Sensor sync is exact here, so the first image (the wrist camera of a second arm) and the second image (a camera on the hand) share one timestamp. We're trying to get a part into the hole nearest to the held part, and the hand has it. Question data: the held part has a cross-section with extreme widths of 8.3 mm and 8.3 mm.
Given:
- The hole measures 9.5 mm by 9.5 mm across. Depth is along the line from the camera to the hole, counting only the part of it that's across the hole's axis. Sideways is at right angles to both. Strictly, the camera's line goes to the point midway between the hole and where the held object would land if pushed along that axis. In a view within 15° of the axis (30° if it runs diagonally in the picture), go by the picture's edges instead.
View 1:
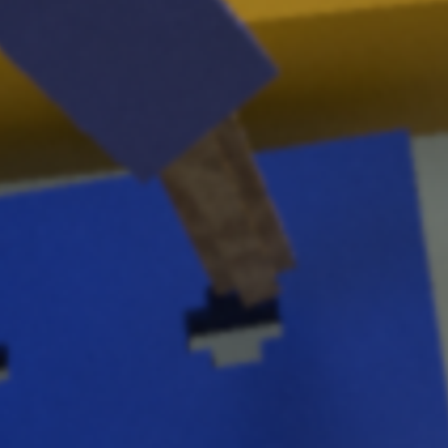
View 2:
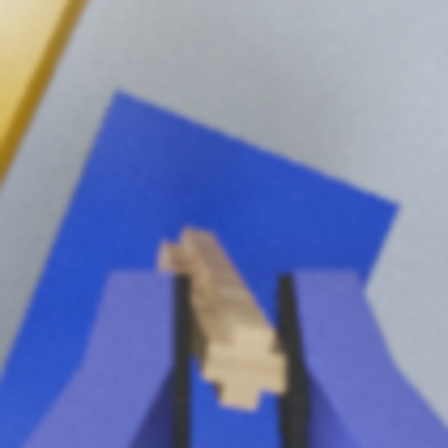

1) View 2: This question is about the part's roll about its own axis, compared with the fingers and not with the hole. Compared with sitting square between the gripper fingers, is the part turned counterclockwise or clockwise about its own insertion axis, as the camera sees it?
Clockwise

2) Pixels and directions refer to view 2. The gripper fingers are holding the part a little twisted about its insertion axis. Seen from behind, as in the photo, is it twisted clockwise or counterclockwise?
Clockwise

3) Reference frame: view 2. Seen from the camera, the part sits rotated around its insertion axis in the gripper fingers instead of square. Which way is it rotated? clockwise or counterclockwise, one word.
clockwise

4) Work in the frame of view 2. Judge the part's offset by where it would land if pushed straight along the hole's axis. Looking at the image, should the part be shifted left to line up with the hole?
No

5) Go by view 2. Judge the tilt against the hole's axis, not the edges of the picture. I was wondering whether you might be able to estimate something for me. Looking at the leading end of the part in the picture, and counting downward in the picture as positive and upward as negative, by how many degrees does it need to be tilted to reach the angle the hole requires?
+2°

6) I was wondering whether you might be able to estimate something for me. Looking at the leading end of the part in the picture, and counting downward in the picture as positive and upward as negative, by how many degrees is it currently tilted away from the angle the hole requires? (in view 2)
-2°

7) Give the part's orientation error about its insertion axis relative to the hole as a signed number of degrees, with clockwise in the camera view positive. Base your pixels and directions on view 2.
-10°

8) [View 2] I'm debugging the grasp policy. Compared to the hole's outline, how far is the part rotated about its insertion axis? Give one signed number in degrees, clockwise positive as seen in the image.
-10°

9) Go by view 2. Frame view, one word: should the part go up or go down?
down

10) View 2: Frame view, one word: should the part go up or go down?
down
